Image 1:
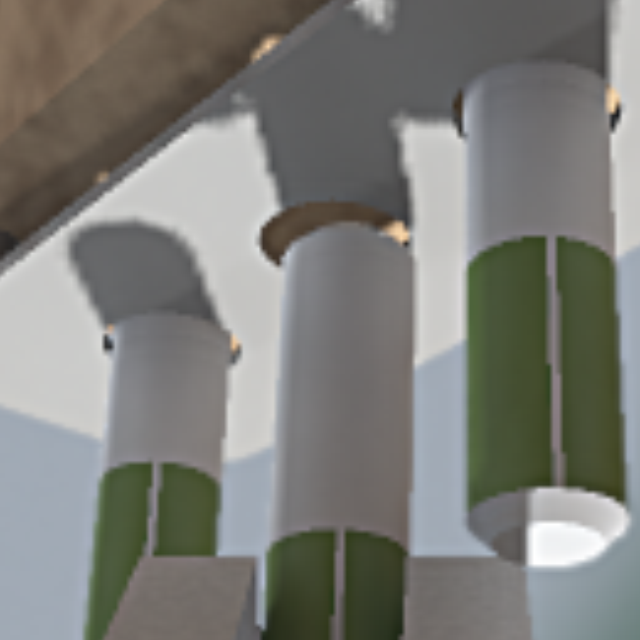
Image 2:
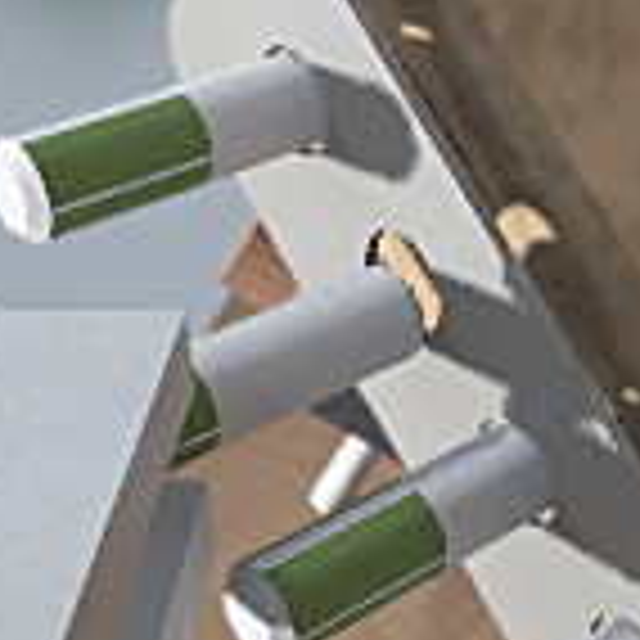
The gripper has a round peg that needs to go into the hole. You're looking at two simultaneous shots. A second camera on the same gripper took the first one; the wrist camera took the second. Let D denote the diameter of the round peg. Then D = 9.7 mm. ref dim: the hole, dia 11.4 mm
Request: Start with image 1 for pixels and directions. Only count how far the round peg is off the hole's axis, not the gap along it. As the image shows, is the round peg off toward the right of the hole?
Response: Yes
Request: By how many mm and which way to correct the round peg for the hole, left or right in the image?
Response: 1 mm left
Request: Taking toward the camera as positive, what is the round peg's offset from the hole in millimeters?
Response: 2 mm
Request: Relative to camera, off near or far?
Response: Near
